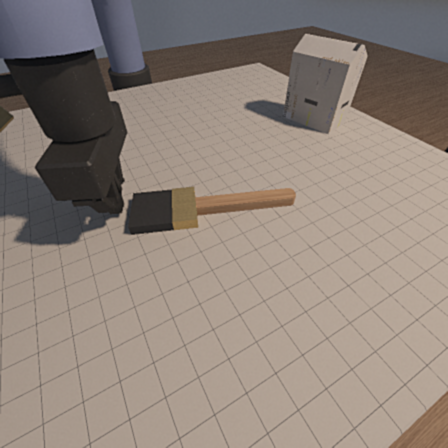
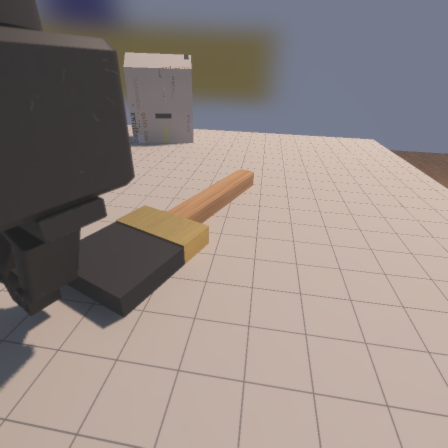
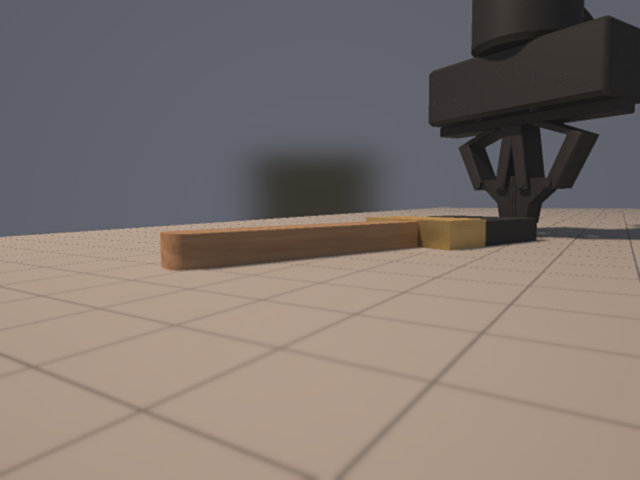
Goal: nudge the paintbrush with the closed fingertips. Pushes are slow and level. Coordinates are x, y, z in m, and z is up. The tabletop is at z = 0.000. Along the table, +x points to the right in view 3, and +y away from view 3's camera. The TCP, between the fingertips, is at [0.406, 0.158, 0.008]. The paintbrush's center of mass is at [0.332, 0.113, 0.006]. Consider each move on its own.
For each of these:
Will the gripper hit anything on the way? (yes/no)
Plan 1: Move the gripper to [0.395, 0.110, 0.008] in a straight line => yes
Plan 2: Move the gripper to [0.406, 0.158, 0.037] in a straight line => no
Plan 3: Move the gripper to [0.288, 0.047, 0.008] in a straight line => yes
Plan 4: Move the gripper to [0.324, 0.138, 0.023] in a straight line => yes
